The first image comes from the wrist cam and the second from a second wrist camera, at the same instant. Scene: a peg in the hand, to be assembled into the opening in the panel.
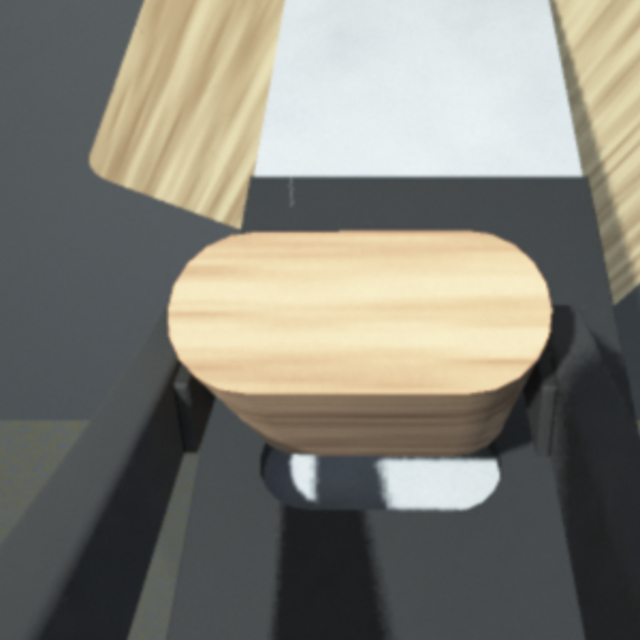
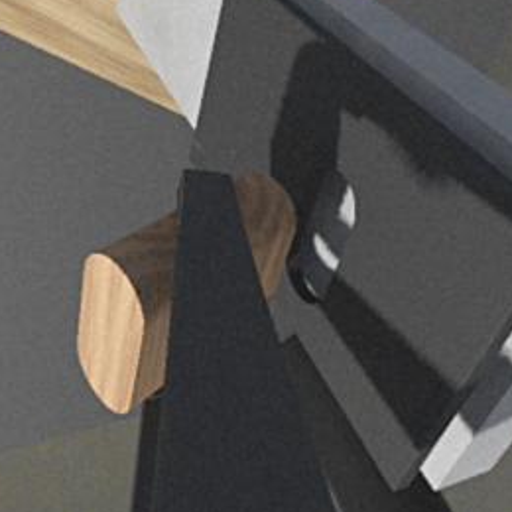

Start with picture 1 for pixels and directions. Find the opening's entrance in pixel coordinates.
x=380, y=460
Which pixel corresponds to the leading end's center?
x=378, y=397
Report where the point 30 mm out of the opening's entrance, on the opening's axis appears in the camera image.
x=375, y=340
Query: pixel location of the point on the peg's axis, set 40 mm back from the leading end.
x=357, y=310
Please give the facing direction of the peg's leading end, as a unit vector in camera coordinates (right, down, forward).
[0.04, 0.32, 0.95]
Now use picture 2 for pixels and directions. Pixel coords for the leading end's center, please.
x=254, y=243
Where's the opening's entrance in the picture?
x=316, y=236
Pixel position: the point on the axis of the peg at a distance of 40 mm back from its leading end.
x=107, y=337
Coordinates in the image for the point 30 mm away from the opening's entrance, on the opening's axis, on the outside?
x=195, y=257
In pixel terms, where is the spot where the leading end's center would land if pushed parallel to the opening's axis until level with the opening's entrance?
x=314, y=233
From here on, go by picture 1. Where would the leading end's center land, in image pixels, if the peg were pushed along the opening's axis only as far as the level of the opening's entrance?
x=380, y=454
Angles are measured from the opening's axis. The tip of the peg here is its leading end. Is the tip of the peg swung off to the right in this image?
Yes.
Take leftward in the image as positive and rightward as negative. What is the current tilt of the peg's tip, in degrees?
-2°
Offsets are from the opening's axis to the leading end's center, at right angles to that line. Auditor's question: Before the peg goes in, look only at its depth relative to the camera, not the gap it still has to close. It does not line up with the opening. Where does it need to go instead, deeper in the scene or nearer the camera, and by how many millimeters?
Nearer the camera, 1 mm
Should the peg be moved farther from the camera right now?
No
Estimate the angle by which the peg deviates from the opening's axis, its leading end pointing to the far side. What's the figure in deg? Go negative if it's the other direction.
22
